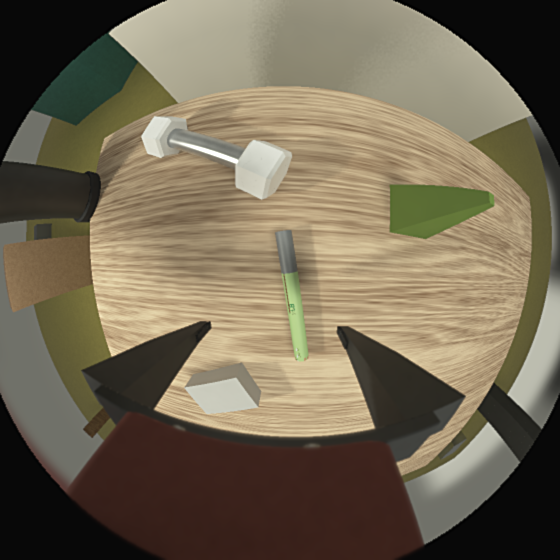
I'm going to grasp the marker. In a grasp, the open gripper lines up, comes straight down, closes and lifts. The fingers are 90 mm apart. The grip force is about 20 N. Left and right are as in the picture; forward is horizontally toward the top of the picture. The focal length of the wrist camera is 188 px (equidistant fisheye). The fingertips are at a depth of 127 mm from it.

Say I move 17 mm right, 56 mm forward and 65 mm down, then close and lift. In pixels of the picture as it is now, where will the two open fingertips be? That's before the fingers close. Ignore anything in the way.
(248, 244) and (340, 246)

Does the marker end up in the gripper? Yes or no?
Yes
